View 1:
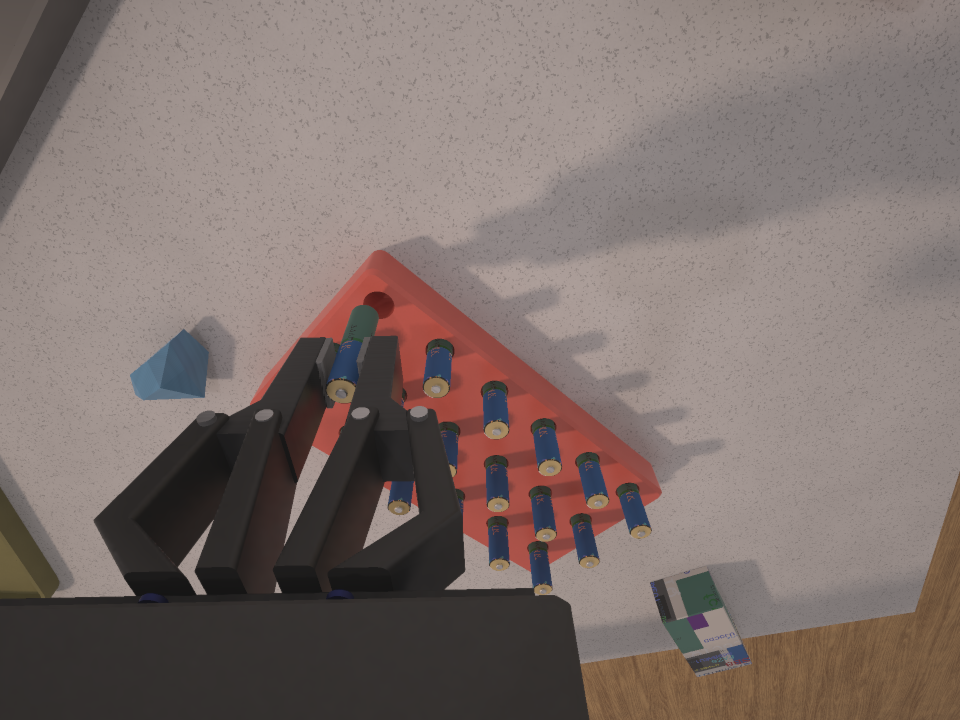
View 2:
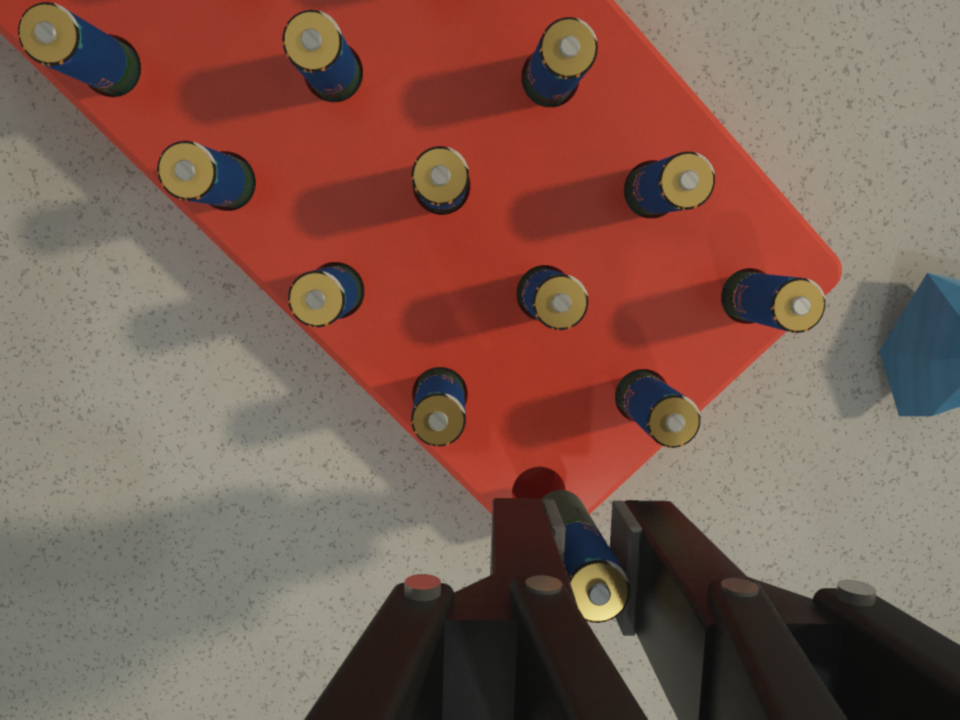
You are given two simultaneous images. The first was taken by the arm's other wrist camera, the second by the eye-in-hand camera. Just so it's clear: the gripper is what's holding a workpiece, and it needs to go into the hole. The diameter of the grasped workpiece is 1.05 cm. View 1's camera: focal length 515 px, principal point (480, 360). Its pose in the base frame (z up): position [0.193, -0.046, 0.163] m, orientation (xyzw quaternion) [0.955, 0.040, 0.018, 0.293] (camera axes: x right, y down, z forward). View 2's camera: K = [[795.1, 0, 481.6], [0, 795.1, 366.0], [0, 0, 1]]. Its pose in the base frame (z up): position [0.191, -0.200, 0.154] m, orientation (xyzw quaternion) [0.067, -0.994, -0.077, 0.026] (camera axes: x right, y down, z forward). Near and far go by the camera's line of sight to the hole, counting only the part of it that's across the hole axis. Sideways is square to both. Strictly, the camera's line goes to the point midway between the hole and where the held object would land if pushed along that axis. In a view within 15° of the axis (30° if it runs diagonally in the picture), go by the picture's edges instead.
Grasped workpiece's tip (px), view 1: (365, 316)
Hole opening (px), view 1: (378, 305)
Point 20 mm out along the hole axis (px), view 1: (370, 331)
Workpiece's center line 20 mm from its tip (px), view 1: (355, 346)
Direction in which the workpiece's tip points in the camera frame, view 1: [-0.01, -0.61, 0.80]
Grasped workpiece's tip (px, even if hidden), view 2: (560, 513)
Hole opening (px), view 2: (538, 492)
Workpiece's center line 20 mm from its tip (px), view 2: (574, 543)
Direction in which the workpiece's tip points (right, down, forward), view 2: [-0.04, -0.10, 0.99]
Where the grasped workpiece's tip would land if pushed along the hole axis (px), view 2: (554, 497)
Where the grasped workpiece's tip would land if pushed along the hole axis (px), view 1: (369, 303)
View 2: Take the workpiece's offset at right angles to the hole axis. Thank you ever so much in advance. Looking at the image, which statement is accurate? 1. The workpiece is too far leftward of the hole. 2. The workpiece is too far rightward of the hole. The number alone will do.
2
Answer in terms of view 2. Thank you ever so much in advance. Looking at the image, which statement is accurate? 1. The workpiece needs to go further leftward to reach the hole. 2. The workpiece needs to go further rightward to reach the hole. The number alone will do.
1
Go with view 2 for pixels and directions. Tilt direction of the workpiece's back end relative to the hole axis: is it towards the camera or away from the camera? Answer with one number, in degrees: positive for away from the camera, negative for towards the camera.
-3
